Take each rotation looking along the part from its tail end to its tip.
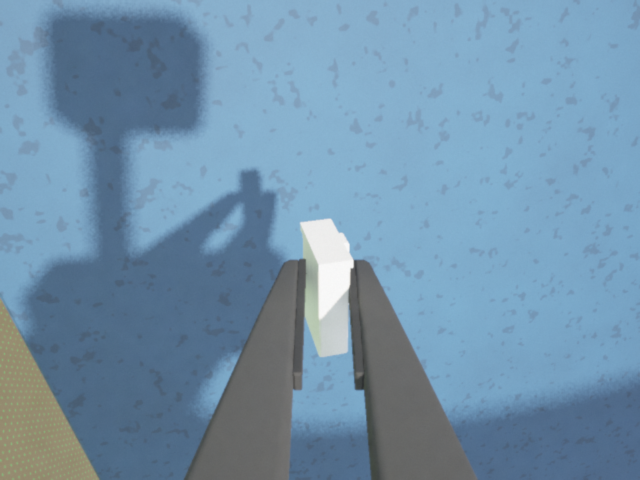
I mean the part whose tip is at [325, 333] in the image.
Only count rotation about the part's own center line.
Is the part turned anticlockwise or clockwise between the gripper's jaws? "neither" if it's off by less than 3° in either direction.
anticlockwise
